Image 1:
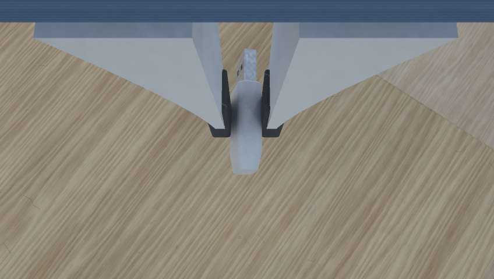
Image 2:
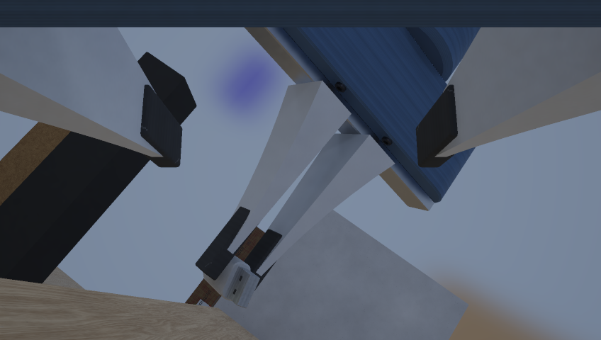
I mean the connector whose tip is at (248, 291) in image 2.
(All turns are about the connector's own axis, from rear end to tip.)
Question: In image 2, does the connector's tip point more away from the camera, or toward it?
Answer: Toward
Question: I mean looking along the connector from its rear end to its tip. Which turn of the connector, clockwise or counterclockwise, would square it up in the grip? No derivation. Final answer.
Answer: Counterclockwise
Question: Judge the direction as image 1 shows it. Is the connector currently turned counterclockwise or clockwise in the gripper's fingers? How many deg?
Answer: 14 degrees clockwise
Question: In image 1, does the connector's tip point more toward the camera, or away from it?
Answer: Away
